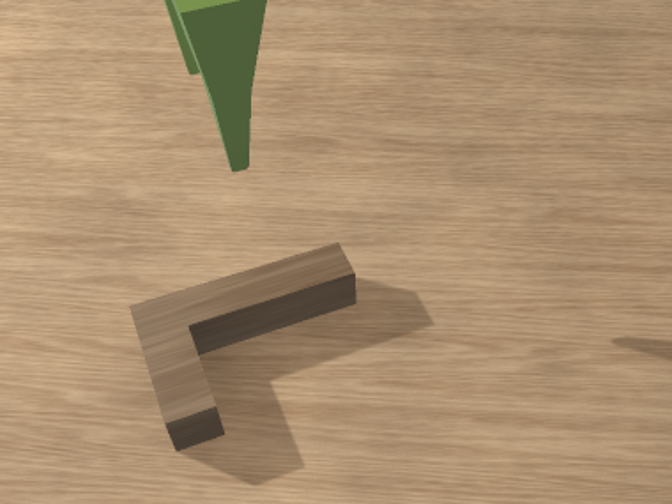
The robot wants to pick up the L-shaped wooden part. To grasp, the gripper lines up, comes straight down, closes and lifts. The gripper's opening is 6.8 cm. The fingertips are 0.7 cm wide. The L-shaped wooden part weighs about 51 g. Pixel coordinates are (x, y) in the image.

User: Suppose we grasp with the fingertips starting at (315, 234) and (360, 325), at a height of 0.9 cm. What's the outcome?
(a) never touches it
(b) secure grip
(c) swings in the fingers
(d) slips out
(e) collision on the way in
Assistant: b
